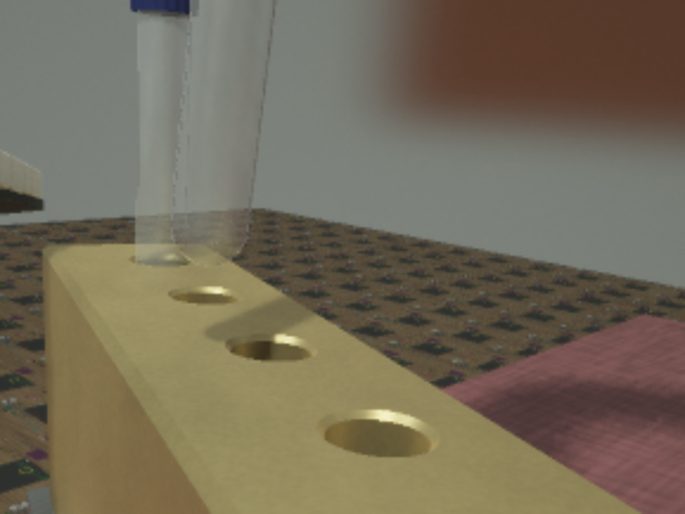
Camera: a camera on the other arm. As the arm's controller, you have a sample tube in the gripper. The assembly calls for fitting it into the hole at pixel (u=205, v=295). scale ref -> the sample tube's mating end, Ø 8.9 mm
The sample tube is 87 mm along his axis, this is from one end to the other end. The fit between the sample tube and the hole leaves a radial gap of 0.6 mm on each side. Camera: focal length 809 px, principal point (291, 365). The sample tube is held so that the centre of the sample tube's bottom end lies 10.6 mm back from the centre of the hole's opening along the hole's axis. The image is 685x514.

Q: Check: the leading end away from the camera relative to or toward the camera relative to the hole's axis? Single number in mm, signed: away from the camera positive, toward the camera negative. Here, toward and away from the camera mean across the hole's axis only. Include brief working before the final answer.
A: Leading end at (205, 264), hole at (205, 295)
Gap along the axis ≈ 10.6 mm
Pushed straight in, it lands at (202, 351)
Its miss has a component of 55.5 px toward the camera
Scale that way ≈ 1.9 px/mm
Offset = 55.5 / 1.9 = 29.2 mm
Answer: -29.2
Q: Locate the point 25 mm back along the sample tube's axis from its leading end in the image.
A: (230, 36)
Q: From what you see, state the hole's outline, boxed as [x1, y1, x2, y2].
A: [172, 287, 238, 303]
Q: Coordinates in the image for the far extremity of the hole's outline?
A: (205, 287)
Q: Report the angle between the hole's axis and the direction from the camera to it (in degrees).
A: 77°
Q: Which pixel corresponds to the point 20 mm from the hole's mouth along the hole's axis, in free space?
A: (209, 162)
